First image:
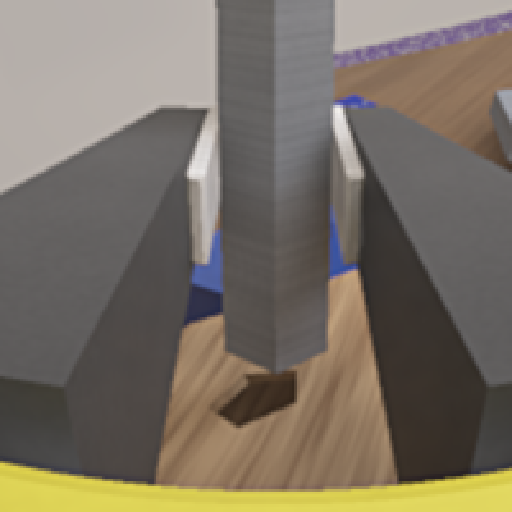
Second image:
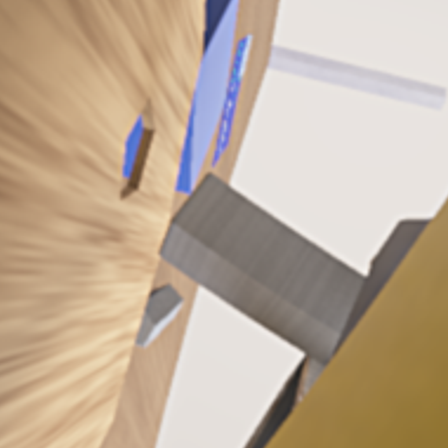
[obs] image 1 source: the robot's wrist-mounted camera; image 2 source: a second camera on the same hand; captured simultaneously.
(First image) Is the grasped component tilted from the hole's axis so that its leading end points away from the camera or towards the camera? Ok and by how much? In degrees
11 deg away
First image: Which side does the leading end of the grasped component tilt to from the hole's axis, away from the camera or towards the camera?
away
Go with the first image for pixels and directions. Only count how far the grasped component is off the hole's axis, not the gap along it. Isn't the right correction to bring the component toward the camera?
No
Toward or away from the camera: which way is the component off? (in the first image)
Toward the camera
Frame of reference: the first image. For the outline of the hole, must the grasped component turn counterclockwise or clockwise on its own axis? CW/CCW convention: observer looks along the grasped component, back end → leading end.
clockwise
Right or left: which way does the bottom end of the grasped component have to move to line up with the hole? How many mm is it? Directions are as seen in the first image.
6.9 mm left
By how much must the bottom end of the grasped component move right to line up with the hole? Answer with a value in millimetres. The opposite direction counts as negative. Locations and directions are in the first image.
-6.9
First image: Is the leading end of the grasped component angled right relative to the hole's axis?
no
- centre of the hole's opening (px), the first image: (256, 396)
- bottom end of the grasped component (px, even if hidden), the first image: (275, 344)
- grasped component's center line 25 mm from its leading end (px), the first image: (275, 219)
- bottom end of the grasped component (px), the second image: (186, 210)
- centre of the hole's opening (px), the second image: (138, 151)
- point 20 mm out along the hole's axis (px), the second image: (256, 182)
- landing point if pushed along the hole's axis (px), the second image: (129, 194)
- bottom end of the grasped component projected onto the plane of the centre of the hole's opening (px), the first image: (295, 387)
